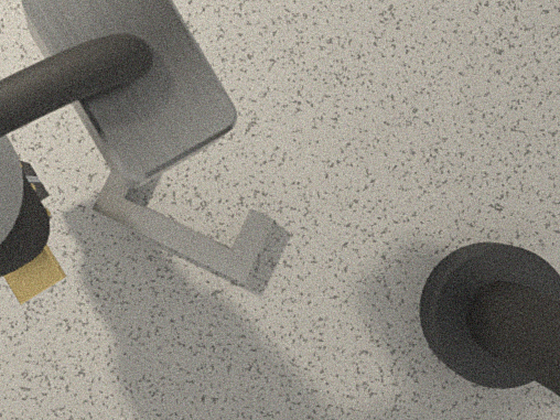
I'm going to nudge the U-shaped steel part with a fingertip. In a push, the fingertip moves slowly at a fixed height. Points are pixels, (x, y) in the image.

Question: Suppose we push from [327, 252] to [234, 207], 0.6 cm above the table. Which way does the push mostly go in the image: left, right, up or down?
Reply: left

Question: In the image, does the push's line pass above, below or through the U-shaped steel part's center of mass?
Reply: Above it

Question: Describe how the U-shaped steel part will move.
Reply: It slides, and turns counterclockwise by about 15° (seen from above).
